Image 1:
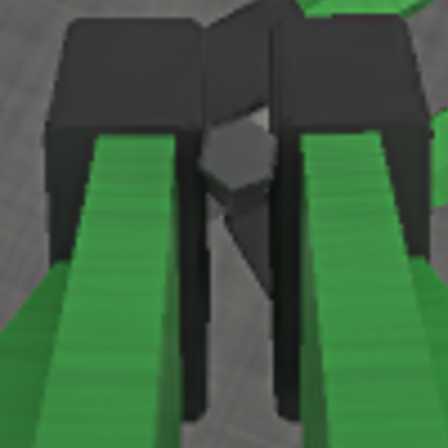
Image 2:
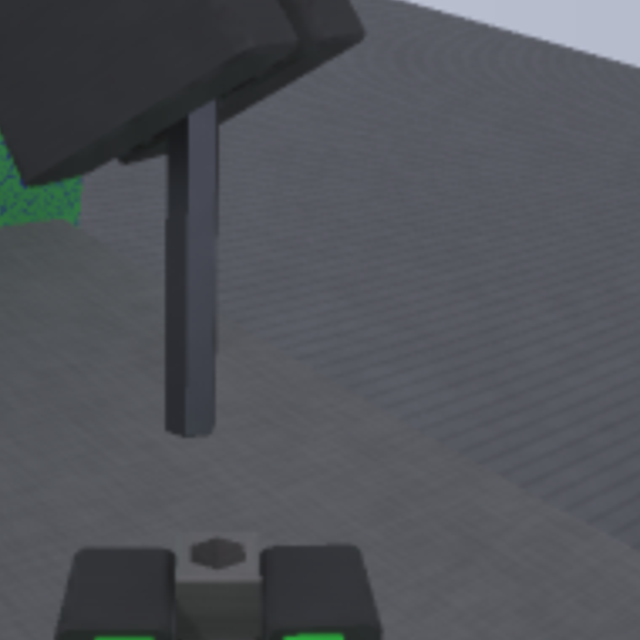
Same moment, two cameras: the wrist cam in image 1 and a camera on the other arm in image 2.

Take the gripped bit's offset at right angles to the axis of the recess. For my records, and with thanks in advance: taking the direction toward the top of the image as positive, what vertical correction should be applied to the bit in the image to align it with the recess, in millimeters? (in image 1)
+4.2 mm
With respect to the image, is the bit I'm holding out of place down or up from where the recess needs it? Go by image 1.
down
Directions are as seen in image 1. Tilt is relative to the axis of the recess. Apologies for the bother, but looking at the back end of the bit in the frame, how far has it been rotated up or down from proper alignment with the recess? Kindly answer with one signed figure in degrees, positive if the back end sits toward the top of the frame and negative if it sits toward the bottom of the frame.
-1.8°
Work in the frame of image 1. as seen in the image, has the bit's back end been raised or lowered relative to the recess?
it's been lowered.
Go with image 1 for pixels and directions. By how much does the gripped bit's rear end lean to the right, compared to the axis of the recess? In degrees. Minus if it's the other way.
-6.3
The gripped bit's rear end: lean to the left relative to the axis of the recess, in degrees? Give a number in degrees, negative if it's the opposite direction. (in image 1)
6.3
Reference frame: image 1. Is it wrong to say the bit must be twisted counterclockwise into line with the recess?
No
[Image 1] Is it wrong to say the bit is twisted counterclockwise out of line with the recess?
Yes
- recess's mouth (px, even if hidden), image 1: (252,156)
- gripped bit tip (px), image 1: (238,190)
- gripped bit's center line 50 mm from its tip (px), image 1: (238,164)
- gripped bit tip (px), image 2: (190,430)
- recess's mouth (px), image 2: (217,553)
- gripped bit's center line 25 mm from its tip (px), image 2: (192,170)
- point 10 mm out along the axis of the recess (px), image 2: (216,462)
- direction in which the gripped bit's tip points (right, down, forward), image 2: [-0.01, 1.00, 0.05]
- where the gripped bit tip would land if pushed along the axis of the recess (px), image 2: (192,530)
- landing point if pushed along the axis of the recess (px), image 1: (226,197)
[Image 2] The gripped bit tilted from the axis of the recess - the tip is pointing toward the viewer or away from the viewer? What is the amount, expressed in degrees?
toward, 6.3°
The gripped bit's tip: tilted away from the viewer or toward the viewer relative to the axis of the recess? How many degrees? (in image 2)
toward, 6.3°
